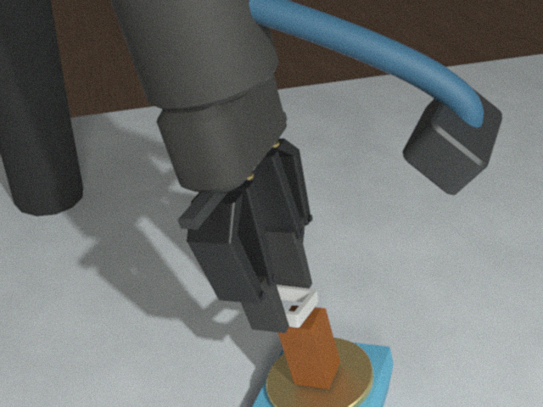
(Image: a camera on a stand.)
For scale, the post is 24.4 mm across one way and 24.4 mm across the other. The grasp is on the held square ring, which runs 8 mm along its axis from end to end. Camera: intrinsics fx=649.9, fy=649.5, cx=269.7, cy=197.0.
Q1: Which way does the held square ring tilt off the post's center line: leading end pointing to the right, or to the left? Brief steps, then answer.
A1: Leading end at (285, 311)
10 mm back along its center line: (283, 296)
If it were straight, that would be at (281, 298)
The difference has a component of 2.6 px to the right
At about 1.63 px/mm, that's 2.6 / 1.63 = 1.6 mm
Its back end leans asin(1.6 / 10) = 9° that way, so its leading end points to the left
Answer: Left
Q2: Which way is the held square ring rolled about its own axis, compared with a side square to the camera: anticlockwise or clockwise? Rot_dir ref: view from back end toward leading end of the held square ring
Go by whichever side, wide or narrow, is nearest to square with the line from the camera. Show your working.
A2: Across its leading end, its midline runs from (262, 307) to (309, 314)
Square to the camera, that would run from (259, 314) to (311, 308)
So it's rolled about 28° clockwise
Answer: Clockwise
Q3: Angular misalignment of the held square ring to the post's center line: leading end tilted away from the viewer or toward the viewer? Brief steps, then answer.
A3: Leading end at (285, 311)
10 mm back along its center line: (283, 296)
If it were straight, that would be at (281, 298)
The difference has a component of 1.6 px away from the viewer
At about 1.01 px/mm, that's 1.6 / 1.01 = 1.6 mm
Its back end leans asin(1.6 / 10) = 9° that way, so its leading end points toward the viewer
Answer: Toward
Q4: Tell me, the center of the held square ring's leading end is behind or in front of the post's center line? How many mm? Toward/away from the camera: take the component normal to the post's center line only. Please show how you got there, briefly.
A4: Leading end at (285, 311), post at (301, 317)
Gap along the axis ≈ 10.7 mm
Pushed straight on, it lands at (289, 323)
Its miss has a component of 3.1 px toward the viewer
Scale that way ≈ 1.04 px/mm
Offset = 3.1 / 1.04 = 3.0 mm
Answer: 3.0 mm in front
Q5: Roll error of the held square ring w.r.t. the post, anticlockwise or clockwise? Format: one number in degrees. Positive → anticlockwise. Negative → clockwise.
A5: -1
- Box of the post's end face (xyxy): [280, 305, 321, 329]
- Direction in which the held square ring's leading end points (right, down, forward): [0.11, 0.94, 0.33]
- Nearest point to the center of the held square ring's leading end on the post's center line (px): (297, 304)
